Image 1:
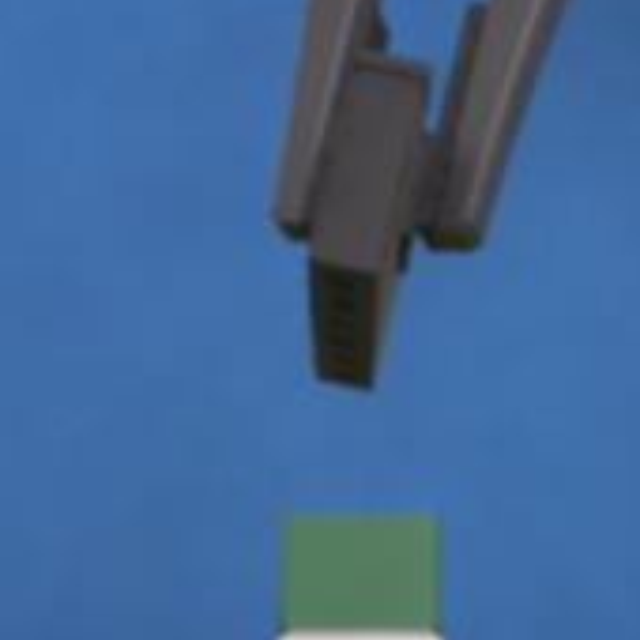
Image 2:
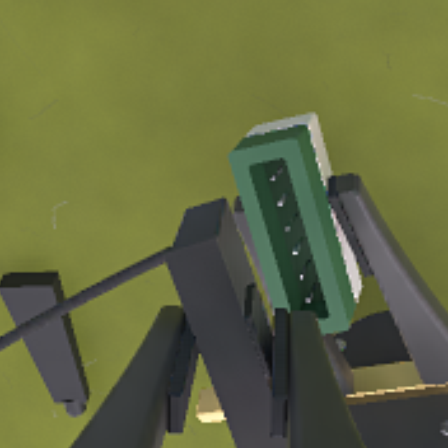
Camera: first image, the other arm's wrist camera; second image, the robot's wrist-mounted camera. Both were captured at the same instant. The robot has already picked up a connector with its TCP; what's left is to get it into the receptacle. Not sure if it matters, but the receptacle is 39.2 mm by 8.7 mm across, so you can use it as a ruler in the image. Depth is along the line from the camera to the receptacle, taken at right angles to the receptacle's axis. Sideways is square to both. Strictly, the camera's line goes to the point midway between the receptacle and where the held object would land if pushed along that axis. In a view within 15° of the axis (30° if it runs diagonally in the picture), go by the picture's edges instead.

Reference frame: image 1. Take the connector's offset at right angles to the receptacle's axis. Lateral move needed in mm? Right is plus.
3 mm
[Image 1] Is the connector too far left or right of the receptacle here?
left
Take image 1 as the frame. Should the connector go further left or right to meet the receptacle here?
right
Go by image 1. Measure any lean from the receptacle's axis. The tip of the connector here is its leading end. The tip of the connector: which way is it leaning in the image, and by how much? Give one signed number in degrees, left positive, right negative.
12°
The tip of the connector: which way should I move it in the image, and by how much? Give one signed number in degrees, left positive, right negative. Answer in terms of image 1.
-12°
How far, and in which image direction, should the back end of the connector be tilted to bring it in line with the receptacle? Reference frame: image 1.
12° to the left
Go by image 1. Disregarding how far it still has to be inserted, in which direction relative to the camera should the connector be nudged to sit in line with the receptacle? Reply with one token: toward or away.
toward
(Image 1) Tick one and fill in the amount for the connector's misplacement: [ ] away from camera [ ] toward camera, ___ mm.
Away from camera, 2 mm
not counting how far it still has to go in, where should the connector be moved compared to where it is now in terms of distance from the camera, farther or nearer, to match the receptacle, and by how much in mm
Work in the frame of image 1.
nearer, 2 mm
